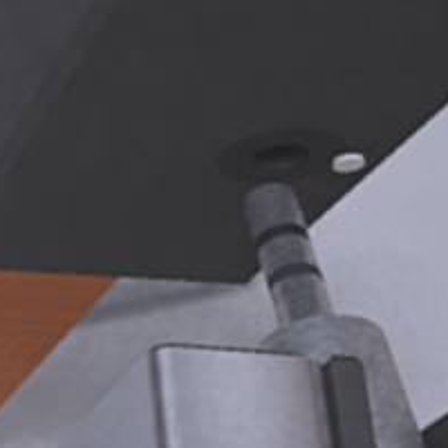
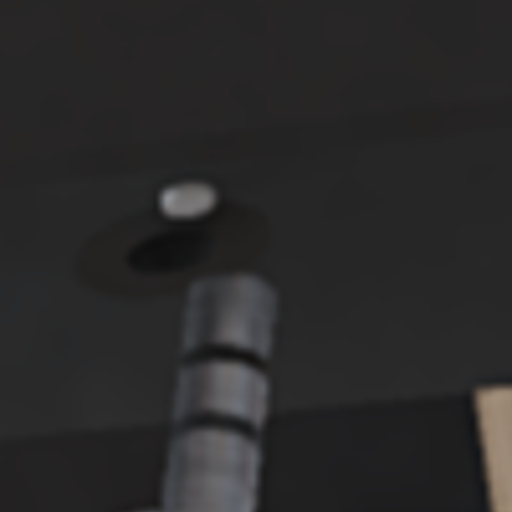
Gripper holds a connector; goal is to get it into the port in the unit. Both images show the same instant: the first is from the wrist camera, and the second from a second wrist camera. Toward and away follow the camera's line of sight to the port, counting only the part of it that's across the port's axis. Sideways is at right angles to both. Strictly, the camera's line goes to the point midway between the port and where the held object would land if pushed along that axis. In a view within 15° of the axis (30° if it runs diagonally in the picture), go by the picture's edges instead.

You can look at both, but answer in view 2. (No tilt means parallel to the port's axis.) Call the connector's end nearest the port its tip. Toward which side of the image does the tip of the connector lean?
Right
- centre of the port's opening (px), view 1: (280, 156)
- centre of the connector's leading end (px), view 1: (266, 194)
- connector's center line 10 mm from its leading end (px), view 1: (302, 304)
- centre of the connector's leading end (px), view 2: (233, 284)
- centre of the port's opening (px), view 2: (171, 251)
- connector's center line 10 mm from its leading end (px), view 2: (211, 475)
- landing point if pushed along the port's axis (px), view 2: (224, 247)
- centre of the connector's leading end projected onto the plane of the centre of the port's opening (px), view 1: (263, 170)
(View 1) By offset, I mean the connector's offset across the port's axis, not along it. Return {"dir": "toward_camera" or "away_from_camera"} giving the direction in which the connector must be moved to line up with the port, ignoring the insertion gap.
{"dir": "toward_camera"}
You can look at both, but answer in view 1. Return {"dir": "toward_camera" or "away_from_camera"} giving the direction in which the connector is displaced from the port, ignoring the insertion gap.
{"dir": "away_from_camera"}
